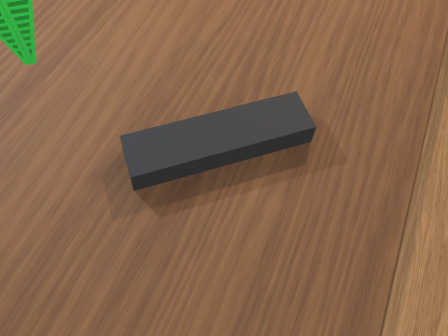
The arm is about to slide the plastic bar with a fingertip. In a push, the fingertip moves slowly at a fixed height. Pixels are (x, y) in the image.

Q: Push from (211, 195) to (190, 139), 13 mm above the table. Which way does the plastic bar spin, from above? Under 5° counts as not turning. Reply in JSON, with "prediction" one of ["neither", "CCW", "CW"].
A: {"prediction": "CW"}
